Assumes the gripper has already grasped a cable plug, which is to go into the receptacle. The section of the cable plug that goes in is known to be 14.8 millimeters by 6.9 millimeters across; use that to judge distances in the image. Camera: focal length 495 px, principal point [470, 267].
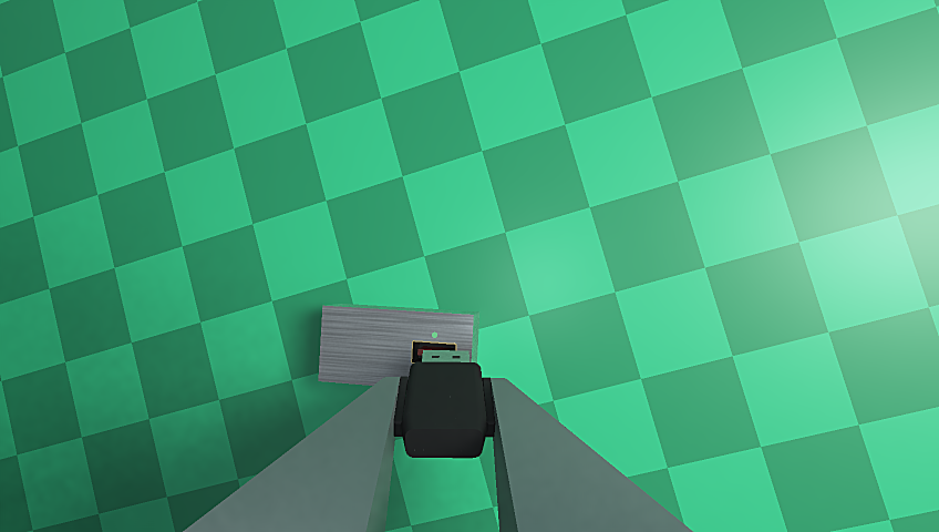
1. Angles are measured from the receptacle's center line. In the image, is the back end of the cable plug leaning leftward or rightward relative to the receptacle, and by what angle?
Rightward, 9.5°
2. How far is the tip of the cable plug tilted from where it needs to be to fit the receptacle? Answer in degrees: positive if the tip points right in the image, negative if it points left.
-9.5°
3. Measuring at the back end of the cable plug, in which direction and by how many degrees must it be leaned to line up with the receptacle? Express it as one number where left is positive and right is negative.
+9.5°
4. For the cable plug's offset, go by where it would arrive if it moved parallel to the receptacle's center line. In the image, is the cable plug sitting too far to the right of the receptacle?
Yes
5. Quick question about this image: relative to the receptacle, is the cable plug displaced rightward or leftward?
It's displaced rightward.
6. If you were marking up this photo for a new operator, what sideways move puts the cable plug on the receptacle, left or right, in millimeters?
Left, 6.1 mm
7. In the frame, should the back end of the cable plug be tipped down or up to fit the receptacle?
up
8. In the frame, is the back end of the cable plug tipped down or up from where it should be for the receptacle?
down
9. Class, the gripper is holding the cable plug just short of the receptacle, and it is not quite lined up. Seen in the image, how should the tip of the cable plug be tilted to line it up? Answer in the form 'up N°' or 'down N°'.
down 20.6°
